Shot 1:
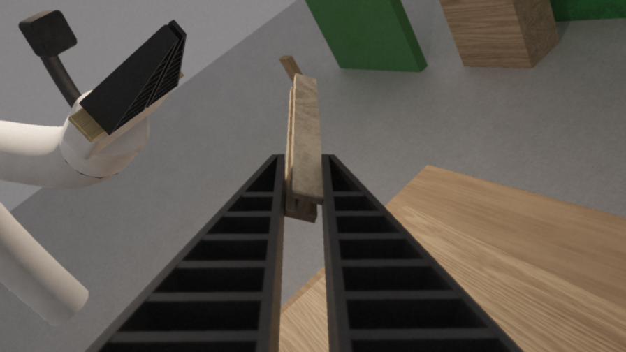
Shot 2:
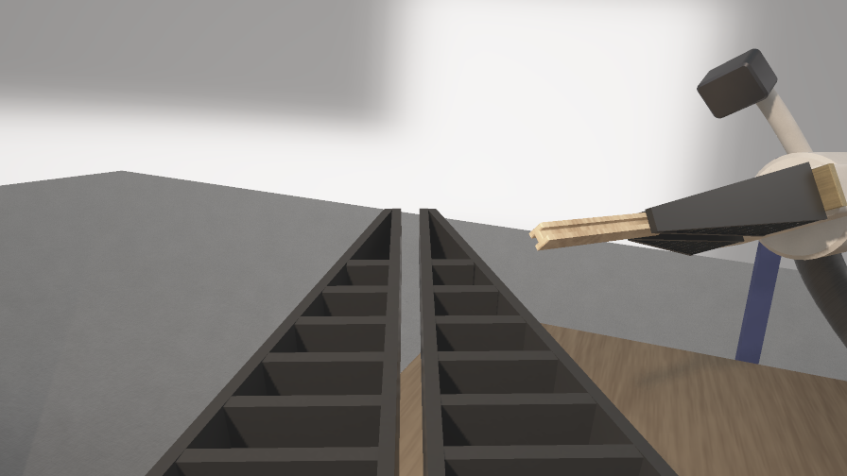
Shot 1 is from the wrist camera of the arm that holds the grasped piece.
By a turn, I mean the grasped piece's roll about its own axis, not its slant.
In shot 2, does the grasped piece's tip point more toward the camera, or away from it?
Toward

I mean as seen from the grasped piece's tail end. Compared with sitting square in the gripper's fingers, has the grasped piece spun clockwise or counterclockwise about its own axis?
Clockwise
